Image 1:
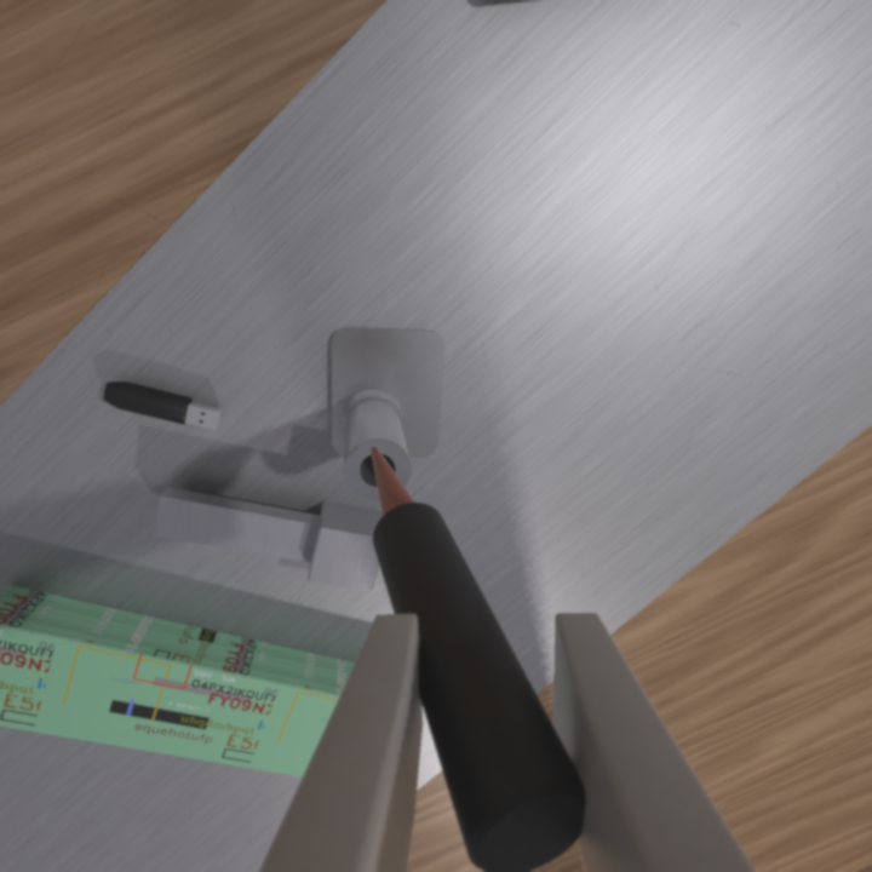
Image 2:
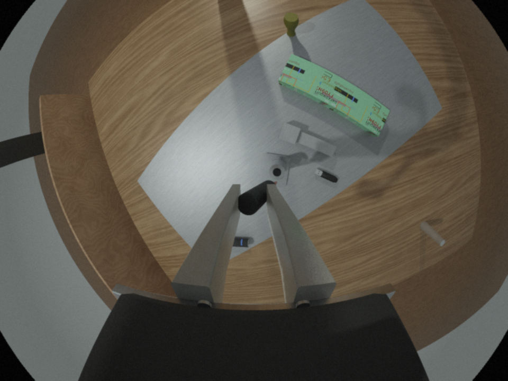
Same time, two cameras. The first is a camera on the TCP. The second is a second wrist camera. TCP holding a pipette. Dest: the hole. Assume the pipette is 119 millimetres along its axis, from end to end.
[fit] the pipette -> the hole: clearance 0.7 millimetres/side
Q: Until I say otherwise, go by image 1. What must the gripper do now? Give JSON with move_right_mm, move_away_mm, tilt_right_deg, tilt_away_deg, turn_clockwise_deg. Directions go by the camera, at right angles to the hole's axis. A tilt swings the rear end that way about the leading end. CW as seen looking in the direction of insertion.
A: {"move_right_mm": 0.5, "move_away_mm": 11.3, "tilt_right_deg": -8, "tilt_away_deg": -7, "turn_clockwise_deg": 0}
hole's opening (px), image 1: [377, 470]
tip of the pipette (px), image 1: [374, 449]
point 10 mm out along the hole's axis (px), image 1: [378, 481]
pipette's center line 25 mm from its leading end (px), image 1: [390, 488]
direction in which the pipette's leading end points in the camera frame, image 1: [-0.28, -0.41, 0.87]
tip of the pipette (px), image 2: [276, 181]
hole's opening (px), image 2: [277, 172]
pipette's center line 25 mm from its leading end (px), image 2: [272, 184]
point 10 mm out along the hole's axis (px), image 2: [276, 173]
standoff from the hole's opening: 10 mm
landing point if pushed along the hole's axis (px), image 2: [277, 180]
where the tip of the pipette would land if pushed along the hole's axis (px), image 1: [373, 439]
